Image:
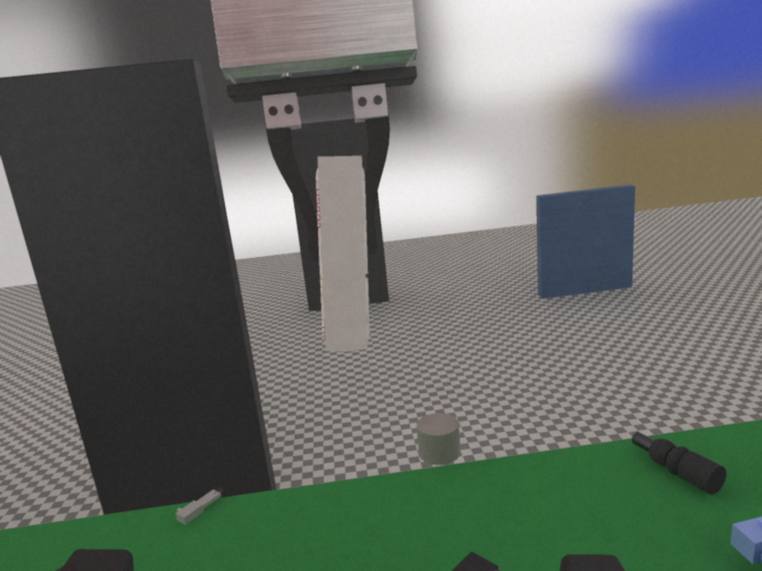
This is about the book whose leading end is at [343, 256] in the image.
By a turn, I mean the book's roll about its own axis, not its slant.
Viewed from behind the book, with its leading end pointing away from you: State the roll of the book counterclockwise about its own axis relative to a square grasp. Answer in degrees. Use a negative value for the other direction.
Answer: 5

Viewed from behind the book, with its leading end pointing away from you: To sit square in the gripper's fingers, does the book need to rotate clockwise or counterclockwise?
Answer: clockwise

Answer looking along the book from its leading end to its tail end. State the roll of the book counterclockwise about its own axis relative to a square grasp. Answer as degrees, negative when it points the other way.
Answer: -5

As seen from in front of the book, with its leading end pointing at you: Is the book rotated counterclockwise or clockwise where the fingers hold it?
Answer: clockwise
